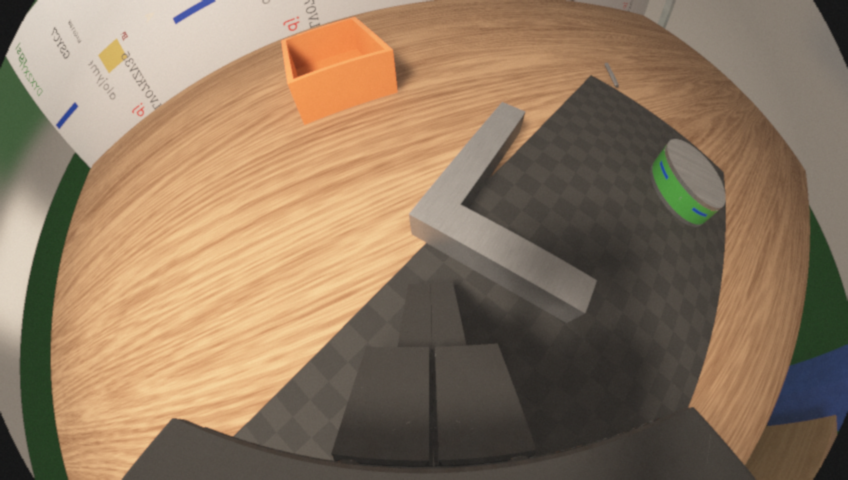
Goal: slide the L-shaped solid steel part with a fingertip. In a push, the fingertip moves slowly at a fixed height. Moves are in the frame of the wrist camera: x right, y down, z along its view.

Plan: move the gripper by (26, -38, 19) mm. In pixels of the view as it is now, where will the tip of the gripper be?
(469, 231)

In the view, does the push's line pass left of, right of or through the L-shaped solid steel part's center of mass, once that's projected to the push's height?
Through it

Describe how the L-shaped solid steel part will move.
It slides along with almost no turn.
